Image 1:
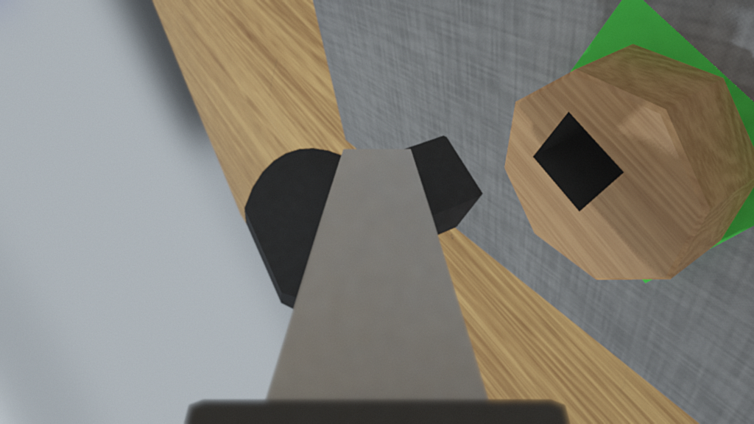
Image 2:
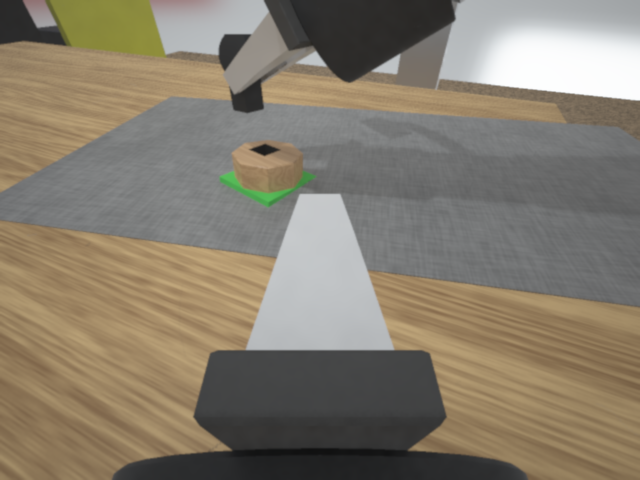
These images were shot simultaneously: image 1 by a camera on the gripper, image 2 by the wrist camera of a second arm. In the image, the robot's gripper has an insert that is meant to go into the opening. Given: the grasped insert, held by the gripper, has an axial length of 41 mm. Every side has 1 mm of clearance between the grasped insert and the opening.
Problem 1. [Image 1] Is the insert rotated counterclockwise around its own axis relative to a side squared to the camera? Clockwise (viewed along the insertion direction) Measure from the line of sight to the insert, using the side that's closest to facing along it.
Yes

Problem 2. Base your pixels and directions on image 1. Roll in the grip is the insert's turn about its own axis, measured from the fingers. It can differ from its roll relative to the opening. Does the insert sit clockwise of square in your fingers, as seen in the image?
Yes

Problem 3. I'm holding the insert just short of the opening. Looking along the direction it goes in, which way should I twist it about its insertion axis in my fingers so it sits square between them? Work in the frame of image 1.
Counterclockwise

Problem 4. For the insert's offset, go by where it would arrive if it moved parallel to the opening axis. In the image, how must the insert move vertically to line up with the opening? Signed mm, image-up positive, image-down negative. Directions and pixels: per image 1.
-8.4 mm

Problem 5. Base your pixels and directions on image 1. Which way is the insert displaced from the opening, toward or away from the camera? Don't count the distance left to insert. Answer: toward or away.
away

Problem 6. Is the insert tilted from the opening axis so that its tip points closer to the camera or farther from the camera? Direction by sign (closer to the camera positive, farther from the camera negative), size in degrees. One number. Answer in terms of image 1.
+1.6

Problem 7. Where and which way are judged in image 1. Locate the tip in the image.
[453, 182]

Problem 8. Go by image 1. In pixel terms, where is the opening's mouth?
[574, 163]

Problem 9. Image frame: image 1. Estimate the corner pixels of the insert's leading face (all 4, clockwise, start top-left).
[446, 136], [482, 193], [458, 223], [427, 172]

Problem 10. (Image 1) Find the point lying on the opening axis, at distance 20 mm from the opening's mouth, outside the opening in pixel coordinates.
[506, 201]

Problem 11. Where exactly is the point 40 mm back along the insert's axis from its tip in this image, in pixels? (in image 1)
[268, 253]

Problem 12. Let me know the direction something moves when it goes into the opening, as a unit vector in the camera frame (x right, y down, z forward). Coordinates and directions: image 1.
[0.83, -0.41, 0.39]

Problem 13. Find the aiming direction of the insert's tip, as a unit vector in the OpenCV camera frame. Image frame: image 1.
[0.87, -0.34, 0.36]

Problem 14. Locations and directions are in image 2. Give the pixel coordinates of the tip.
[248, 109]

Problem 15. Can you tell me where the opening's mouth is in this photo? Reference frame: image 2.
[264, 149]

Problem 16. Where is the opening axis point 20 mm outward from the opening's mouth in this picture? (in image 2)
[263, 120]

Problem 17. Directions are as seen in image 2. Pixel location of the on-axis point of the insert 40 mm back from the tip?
[237, 36]

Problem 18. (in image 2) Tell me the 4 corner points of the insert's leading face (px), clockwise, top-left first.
[234, 110], [250, 106], [263, 109], [247, 113]

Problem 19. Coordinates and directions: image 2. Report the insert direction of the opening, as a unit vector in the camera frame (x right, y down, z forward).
[-0.06, 0.77, 0.63]

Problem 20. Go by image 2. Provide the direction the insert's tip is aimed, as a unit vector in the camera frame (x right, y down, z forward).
[0.01, 0.81, 0.59]

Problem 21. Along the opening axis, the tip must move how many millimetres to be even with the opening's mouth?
25.1 mm

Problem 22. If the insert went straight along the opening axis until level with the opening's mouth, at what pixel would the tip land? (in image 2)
[252, 147]

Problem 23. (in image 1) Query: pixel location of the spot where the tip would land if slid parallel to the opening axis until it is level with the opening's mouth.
[538, 139]
